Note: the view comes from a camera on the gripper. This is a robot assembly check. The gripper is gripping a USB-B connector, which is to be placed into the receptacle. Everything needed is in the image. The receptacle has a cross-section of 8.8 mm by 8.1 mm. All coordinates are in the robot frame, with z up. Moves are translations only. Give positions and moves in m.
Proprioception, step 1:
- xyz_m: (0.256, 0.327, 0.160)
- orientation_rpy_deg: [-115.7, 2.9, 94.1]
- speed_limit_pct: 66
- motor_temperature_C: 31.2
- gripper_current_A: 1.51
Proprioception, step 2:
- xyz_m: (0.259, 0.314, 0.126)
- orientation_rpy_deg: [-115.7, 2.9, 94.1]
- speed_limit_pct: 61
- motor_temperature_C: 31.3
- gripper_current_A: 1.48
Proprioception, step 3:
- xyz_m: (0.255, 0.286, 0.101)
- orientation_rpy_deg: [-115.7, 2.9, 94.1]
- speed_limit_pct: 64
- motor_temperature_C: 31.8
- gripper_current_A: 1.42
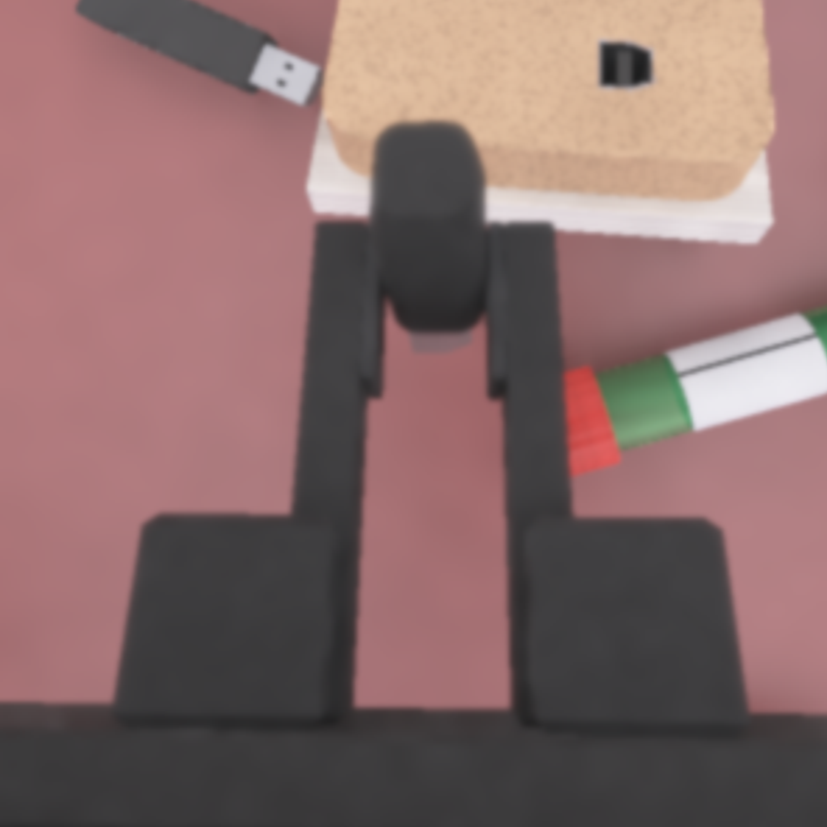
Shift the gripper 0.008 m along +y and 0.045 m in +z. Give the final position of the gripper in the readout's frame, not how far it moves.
(0.255, 0.294, 0.146)
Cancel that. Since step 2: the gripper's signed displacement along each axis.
(-0.004, -0.028, -0.025)
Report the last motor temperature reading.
31.8 C
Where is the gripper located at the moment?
(0.255, 0.286, 0.101)
